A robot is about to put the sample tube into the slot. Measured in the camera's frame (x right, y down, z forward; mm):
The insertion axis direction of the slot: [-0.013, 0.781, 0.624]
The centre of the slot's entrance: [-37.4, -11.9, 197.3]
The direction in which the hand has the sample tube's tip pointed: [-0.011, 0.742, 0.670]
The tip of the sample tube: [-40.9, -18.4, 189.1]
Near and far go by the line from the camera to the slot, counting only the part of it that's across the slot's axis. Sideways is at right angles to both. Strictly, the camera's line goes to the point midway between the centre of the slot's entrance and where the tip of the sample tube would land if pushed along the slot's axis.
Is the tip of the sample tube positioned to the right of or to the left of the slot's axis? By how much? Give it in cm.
left, 0.41 cm
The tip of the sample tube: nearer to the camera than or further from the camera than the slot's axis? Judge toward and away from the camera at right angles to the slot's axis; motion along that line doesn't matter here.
nearer
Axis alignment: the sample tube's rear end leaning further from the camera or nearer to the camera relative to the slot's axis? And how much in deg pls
nearer, 3°
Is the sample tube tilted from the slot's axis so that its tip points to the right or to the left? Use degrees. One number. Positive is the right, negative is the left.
1
